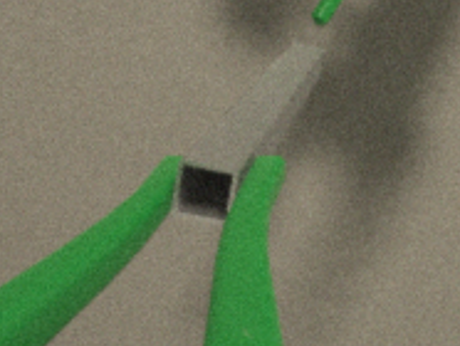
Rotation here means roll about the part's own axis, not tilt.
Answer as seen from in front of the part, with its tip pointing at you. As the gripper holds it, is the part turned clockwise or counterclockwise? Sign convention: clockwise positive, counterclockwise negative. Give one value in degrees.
-12
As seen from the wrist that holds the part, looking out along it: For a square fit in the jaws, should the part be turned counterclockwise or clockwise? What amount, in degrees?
12° counterclockwise
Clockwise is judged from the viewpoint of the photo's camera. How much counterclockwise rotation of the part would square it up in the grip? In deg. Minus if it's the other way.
12
